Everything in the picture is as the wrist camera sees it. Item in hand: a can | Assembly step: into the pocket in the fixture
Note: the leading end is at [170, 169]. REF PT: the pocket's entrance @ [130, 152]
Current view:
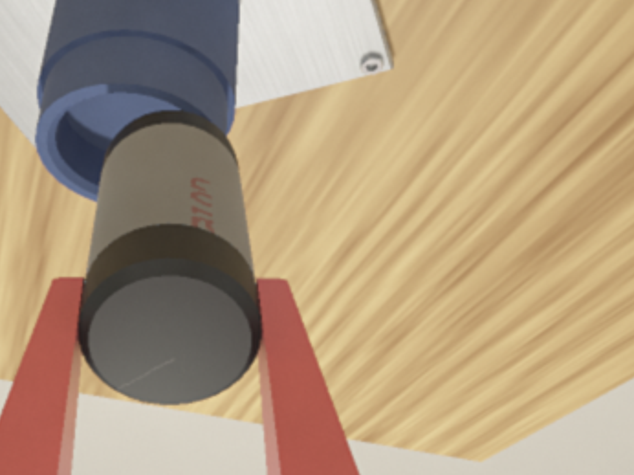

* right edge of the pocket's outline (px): [205, 161]
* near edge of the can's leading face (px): [177, 115]
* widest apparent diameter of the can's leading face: 117 px
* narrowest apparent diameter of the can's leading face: 105 px
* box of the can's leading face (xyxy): [112, 114, 229, 220]
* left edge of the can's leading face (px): [112, 163]
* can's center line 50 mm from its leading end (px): [170, 294]
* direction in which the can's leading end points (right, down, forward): [-0.01, -0.56, 0.83]
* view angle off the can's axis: 26 deg
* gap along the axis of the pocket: 12 mm
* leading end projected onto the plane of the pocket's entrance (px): [174, 128]
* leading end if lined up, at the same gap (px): [125, 192]
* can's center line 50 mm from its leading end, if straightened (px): [152, 368]

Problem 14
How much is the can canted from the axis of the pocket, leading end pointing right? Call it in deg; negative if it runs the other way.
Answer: -1

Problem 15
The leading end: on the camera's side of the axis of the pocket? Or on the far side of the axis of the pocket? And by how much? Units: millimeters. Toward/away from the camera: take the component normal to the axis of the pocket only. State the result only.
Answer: camera's side, 11 mm

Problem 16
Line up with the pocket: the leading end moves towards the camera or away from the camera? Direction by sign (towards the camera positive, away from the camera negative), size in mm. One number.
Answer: -11

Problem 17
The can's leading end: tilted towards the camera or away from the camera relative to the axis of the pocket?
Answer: away

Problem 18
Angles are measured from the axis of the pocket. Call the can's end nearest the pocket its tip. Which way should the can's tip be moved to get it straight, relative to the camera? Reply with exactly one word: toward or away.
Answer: toward

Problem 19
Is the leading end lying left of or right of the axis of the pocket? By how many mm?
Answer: right, 10 mm

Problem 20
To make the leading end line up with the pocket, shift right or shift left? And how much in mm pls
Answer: left, 10 mm
